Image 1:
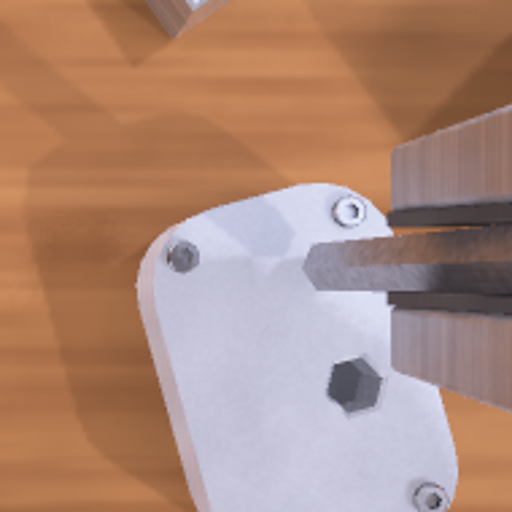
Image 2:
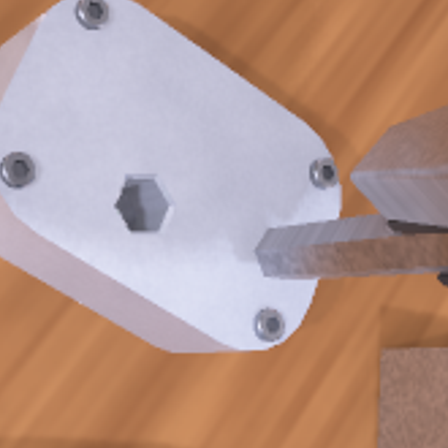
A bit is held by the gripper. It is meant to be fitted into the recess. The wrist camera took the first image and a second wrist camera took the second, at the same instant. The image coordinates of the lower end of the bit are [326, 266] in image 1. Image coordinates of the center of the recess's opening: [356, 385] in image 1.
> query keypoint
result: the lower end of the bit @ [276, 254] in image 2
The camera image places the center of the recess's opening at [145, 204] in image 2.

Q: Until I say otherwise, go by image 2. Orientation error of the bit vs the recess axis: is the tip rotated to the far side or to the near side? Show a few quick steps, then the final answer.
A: If it were straight, the bit would be seen about 39° from end-on
It's seen about 34° from end-on
Its back end leans 39 - 34 = 5° to the near side, so its tip points to the far side
So: far side
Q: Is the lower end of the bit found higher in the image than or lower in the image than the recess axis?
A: lower
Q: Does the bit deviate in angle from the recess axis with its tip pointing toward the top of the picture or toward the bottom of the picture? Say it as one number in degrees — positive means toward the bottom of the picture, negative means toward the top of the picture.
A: -2
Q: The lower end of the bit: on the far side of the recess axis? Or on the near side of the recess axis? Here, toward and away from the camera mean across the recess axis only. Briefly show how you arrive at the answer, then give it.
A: Image 2: tip at [276, 254], recess at [145, 204]
Image 1: tip at [326, 266], recess at [356, 385]
Let g be the gap along the axis, d the offset away from image 2's camera, and s the offset downward in image 2
s ≈ 10.1 mm
In image 2 it looks 14.5 mm out along the axis: 0.54 g + 0.84 d - 0.06 s = 14.5
In image 1 it looks -6.9 mm out along the axis: 0.35 g - 0.87 d + 0.35 s = -6.9
Solving: g = 5.7 mm, d = 14.3 mm
So: far side
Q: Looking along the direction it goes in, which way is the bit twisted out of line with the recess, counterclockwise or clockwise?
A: It's twisted 9° clockwise out of line.
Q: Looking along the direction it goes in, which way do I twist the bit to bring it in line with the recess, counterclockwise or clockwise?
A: Twist it 9° counterclockwise.
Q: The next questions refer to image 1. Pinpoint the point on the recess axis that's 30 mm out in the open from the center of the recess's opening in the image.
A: [455, 407]
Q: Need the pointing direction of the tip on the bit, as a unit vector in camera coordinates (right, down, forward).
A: [-0.12, 0.01, 0.99]
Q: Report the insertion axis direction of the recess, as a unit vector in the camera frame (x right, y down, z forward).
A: [-0.02, 0.04, 1.00]
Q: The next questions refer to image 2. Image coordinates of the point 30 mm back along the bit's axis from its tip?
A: [443, 239]
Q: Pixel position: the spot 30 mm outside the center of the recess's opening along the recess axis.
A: [297, 159]
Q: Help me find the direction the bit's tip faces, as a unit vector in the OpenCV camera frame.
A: [-0.35, 0.07, 0.94]
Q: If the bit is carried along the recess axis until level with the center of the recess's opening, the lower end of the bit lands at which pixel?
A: [249, 259]
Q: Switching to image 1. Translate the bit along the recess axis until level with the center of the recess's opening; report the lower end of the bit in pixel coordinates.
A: [312, 267]
